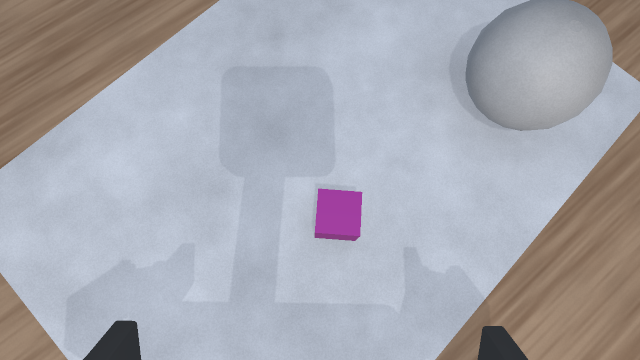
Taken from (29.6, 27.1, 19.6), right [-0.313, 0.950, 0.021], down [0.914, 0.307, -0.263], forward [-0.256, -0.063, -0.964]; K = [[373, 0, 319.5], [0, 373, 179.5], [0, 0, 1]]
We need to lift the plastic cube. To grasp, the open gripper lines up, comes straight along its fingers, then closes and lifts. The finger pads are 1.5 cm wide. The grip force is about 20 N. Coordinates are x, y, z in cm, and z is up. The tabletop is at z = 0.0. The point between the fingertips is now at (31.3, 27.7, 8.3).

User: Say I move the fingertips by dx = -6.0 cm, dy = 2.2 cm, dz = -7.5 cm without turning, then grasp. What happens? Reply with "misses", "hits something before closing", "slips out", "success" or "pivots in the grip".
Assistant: success

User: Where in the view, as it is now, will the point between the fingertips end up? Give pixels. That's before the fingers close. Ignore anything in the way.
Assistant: (389, 216)

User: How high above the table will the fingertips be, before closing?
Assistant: 0.8 cm

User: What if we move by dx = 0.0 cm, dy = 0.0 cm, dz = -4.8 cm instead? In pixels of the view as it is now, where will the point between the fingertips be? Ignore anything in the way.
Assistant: (310, 328)

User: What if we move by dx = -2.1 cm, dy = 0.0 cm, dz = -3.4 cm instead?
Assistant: (328, 277)

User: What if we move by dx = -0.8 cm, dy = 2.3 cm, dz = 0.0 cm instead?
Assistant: (397, 348)

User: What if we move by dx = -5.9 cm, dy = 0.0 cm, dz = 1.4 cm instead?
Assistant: (376, 144)

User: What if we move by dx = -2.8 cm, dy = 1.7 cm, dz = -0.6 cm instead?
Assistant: (389, 272)

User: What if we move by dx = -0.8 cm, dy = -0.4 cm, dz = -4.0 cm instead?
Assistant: (306, 307)
